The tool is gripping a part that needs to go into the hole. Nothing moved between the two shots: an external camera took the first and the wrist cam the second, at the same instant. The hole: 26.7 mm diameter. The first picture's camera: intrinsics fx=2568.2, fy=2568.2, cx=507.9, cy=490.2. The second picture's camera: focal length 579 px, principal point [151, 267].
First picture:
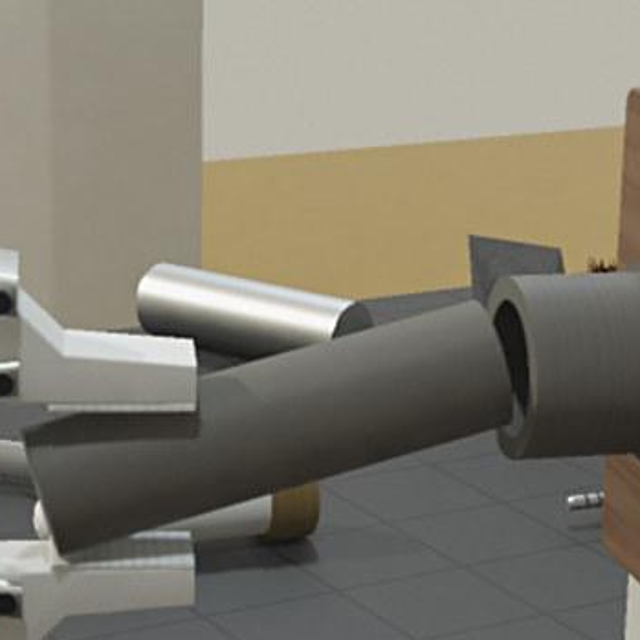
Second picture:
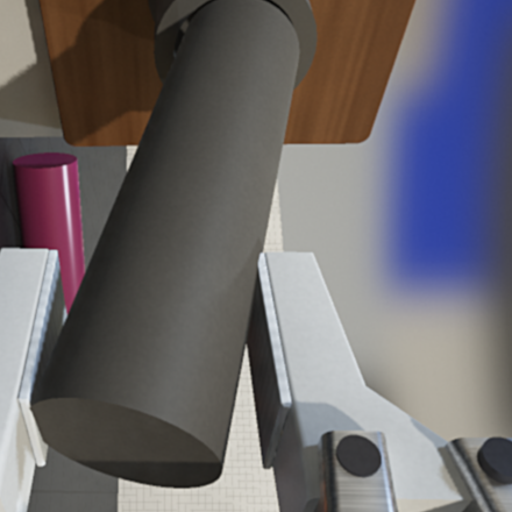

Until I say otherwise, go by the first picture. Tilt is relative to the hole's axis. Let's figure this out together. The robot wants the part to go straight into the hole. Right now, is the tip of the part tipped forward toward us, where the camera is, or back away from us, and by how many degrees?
Forward toward us, 3.8 degrees.
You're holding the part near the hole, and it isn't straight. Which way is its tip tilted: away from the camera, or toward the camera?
toward
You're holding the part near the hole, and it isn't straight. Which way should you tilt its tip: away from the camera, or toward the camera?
away
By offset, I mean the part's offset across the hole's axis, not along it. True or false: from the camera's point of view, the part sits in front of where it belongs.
False
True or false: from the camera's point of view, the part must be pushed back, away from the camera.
False
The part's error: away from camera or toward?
Away from the camera.
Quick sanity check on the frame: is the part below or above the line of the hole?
Above
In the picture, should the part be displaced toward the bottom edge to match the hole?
Yes
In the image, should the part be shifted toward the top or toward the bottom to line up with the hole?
Toward the bottom
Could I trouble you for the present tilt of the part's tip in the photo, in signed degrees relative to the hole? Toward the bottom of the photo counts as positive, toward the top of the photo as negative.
-13.2°
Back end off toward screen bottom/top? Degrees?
Toward screen bottom, 13.2°
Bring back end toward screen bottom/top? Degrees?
Toward screen top, 13.2°
